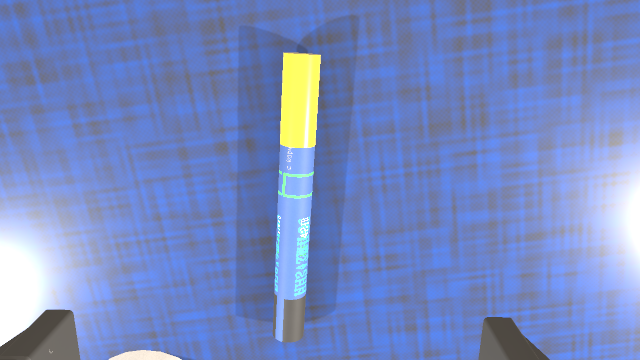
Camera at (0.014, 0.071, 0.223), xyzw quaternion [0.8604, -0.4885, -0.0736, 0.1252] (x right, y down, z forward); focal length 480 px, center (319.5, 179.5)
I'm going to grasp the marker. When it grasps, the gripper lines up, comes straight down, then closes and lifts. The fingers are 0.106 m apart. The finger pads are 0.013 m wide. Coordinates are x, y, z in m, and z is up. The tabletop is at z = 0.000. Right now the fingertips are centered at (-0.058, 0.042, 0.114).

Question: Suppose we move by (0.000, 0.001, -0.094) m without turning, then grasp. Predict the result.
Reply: The fingers miss it, and close on air.
